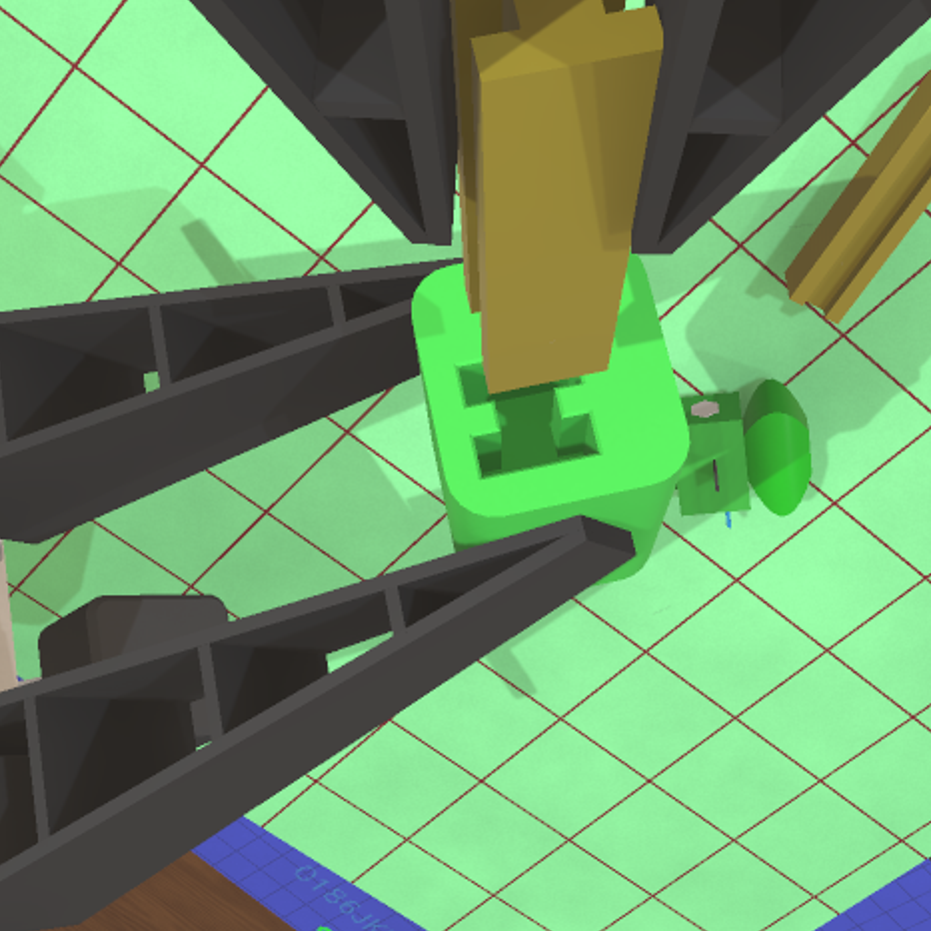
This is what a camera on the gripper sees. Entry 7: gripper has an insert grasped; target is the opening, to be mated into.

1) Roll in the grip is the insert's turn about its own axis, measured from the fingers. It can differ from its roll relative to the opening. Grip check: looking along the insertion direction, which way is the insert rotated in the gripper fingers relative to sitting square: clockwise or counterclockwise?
Counterclockwise
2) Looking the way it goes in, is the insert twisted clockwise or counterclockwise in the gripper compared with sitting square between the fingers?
It's twisted counterclockwise in the gripper.
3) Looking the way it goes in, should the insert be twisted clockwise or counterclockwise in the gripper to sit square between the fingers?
It should be twisted clockwise in the gripper.
